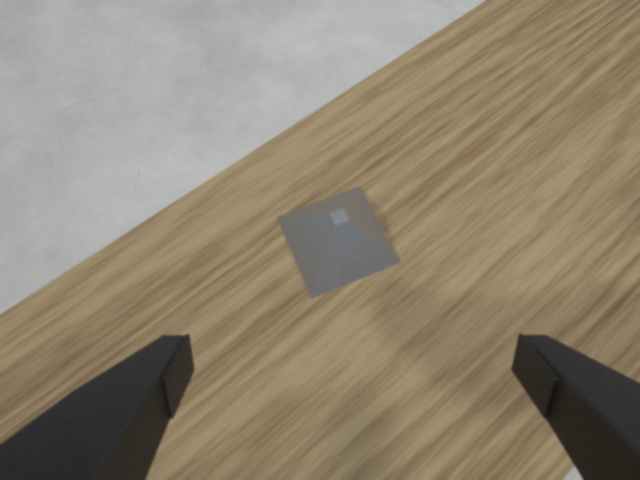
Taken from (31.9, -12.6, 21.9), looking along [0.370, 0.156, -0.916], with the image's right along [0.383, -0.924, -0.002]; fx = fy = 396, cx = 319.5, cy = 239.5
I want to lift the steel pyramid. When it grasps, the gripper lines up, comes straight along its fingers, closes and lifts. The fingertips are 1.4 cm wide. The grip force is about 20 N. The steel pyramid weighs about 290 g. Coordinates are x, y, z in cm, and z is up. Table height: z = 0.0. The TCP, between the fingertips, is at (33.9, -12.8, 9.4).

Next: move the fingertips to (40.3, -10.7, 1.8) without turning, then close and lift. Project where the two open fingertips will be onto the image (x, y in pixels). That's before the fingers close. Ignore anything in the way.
(258, 245) and (438, 244)

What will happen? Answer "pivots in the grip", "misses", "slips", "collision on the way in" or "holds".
slips

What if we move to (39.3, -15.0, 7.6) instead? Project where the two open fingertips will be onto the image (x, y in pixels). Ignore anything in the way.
(324, 249) and (578, 249)

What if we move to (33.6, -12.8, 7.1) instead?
(207, 368) and (484, 368)

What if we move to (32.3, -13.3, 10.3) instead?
(167, 409) and (534, 409)

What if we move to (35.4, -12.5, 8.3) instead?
(216, 311) and (501, 310)

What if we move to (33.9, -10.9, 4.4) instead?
(188, 351) and (418, 351)

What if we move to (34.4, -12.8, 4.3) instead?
(234, 356) and (464, 355)
